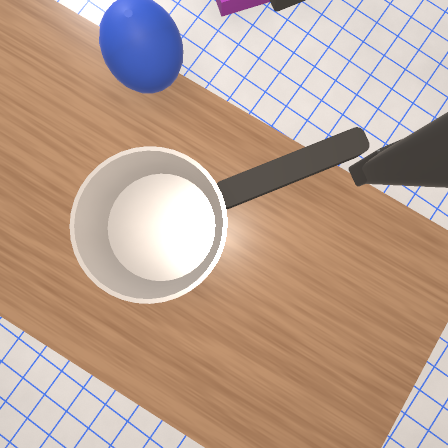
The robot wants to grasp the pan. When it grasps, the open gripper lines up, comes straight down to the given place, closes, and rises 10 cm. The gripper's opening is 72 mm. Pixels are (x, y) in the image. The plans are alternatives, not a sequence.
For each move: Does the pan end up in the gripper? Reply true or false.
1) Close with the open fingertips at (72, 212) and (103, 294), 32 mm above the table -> false
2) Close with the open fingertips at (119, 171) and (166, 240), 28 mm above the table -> false
